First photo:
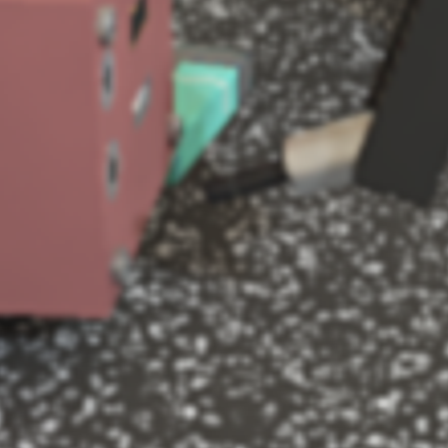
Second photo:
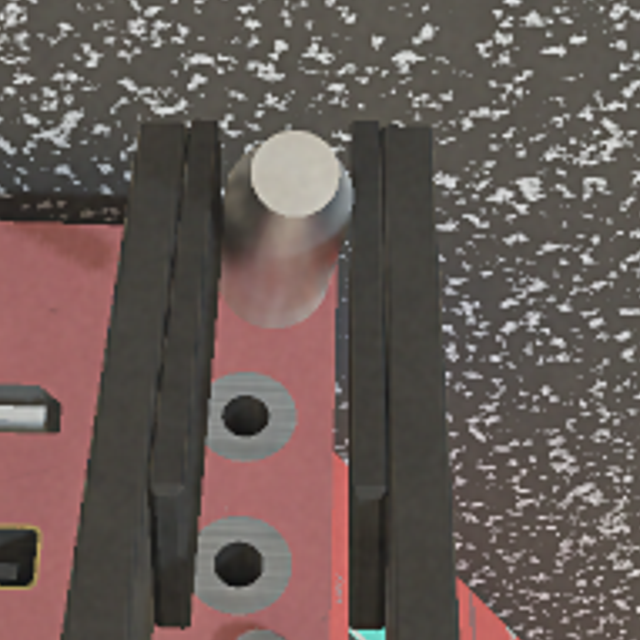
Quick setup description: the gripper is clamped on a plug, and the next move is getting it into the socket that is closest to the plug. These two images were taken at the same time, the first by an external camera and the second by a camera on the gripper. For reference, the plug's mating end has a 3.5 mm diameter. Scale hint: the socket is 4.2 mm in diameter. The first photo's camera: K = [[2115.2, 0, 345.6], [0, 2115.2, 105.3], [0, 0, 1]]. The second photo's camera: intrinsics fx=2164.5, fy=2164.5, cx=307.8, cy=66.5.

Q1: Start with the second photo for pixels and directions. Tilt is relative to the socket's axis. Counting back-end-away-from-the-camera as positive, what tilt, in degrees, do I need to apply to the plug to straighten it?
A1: 22 degrees
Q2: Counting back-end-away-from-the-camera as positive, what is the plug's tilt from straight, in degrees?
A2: -22 degrees
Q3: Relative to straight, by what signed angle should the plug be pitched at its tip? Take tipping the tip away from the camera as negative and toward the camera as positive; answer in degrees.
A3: +22°
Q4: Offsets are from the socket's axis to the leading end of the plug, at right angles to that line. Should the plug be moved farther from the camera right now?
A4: No
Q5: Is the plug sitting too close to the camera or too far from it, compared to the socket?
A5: Too far
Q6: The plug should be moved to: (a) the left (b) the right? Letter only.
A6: a
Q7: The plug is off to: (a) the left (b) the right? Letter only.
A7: b
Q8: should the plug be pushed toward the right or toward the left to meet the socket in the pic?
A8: toward the left
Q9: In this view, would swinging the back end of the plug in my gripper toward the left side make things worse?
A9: No
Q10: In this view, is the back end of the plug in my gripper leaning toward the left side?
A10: No
